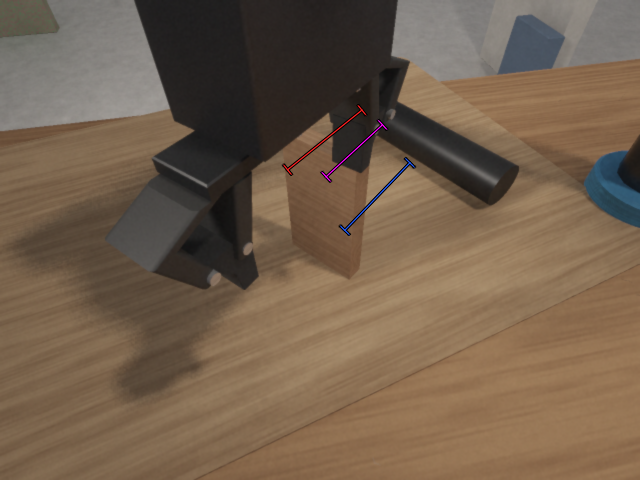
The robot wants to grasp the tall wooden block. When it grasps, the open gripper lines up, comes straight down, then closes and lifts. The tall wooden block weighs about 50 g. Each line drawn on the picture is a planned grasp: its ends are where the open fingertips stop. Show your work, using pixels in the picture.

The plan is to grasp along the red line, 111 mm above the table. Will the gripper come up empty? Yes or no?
Open fingertips: (287, 169) and (361, 110)
Way in: clear.
Between the pads: nothing. They close 3 mm short of it.
Answer: Yes
